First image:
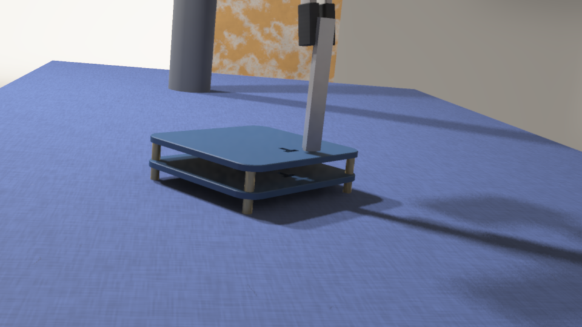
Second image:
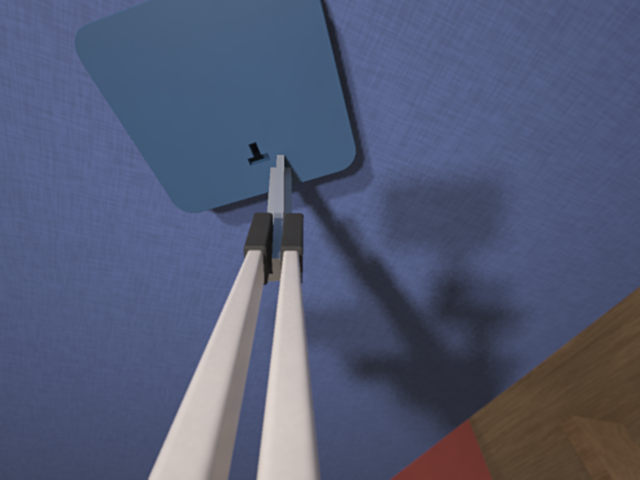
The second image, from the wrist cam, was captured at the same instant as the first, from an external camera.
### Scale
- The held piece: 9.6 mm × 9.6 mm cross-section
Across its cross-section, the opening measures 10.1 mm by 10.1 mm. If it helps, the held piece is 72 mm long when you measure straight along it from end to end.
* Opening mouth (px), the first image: [287, 149]
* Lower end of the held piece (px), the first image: [308, 149]
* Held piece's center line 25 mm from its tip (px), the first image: [313, 105]
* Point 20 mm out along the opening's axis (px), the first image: [290, 114]
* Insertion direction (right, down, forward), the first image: [-0.10, 0.97, 0.21]
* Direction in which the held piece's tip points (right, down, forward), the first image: [-0.10, 0.97, 0.21]
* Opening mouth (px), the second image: [256, 153]
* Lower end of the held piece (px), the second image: [280, 164]
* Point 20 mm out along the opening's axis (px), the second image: [252, 173]
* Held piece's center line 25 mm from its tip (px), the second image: [280, 191]
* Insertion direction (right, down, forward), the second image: [-0.07, -0.61, 0.79]
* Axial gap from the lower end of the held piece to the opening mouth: 1 mm
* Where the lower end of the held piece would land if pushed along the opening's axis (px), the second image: [280, 163]
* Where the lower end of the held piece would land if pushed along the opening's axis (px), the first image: [308, 151]
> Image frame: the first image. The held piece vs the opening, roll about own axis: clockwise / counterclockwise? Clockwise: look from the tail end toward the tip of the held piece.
Clockwise
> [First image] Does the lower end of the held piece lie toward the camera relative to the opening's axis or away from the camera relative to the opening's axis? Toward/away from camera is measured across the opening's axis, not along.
Away
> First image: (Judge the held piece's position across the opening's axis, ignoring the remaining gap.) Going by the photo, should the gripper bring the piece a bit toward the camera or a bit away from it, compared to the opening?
A bit toward the camera, 2 mm.
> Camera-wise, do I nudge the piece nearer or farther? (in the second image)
nearer
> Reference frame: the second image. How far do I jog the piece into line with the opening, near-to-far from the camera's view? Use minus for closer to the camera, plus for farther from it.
-3 mm
